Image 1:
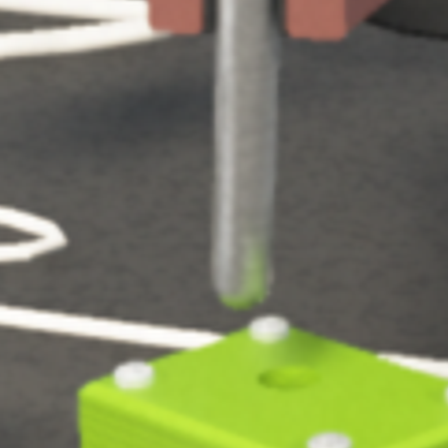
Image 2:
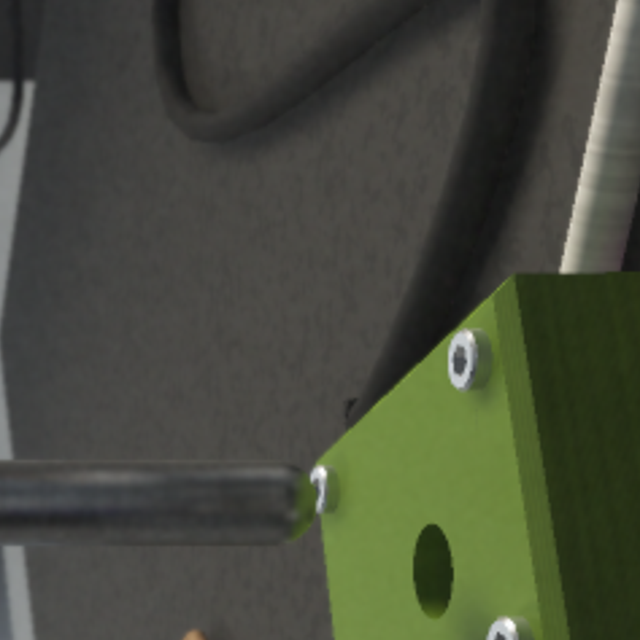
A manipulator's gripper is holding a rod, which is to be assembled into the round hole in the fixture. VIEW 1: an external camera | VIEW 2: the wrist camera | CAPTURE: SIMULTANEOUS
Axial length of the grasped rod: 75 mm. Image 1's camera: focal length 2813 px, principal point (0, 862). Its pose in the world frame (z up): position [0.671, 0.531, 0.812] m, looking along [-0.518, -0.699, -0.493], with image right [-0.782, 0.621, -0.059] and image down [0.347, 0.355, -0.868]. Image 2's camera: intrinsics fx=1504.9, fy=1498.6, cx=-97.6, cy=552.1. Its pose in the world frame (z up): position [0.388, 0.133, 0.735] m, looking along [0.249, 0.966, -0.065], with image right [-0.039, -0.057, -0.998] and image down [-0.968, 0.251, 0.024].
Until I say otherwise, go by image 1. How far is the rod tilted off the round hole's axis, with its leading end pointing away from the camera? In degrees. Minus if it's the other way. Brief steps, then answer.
If it were straight, the rod would be seen about 71° from end-on
It's seen about 64° from end-on
Its rear end leans 71 - 64 = 7° closer to the camera, so its leading end points farther from the camera
Final answer: 7
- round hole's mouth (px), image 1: (289, 378)
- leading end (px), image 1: (241, 304)
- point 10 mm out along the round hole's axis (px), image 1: (288, 306)
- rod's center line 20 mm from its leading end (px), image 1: (244, 161)
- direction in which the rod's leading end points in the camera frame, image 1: [0.03, 0.80, 0.60]
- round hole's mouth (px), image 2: (432, 571)
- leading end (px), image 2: (316, 502)
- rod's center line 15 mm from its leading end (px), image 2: (150, 502)
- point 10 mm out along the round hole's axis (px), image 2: (326, 574)
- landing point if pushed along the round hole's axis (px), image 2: (435, 500)
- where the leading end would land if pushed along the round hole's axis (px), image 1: (242, 385)
